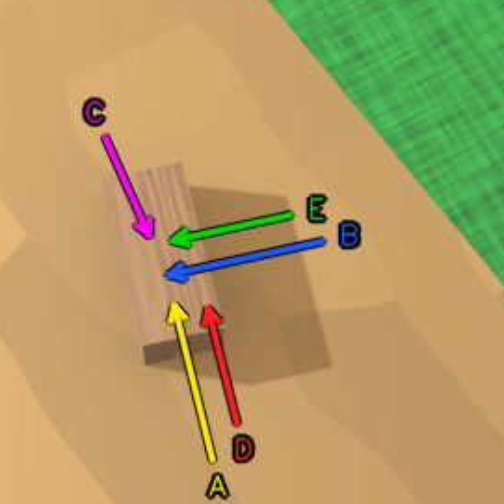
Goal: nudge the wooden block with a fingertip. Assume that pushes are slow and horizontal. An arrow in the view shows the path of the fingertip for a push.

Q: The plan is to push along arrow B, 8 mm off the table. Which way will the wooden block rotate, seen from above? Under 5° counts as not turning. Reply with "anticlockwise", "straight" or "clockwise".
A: clockwise

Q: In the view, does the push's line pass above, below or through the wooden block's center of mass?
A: Below it

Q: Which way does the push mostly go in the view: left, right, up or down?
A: left

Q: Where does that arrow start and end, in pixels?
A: From (322, 241) to (168, 274)
